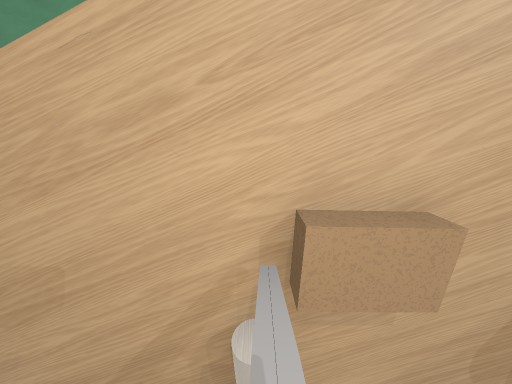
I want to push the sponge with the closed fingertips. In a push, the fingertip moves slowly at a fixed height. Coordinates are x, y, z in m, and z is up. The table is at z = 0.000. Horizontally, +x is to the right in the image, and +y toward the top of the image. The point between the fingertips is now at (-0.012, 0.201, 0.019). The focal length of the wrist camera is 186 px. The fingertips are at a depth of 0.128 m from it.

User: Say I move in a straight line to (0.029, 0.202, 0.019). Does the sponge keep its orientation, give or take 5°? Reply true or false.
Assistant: true

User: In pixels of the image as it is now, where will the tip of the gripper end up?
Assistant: (327, 265)

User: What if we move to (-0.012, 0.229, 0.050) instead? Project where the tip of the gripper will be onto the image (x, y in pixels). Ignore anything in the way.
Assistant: (273, 262)

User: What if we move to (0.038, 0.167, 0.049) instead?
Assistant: (357, 352)
